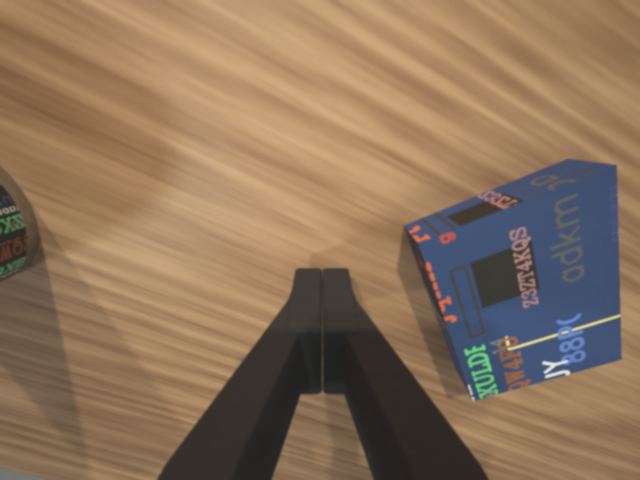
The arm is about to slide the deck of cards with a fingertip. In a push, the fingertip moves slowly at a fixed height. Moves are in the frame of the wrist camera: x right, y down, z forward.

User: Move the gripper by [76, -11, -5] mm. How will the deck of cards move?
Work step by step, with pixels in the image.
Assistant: The push goes from [322, 294] to [510, 268].
In the image, it goes mostly right.
The center of mass is at [514, 293].
The push's line passes above the center of mass.
Pushing right, above the center of mass, turns it clockwise.
Answer: It slides, and turns clockwise by about 35° (seen from above).

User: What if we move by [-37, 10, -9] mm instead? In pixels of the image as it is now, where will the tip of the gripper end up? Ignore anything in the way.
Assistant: [225, 325]

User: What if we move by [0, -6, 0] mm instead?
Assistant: [322, 281]
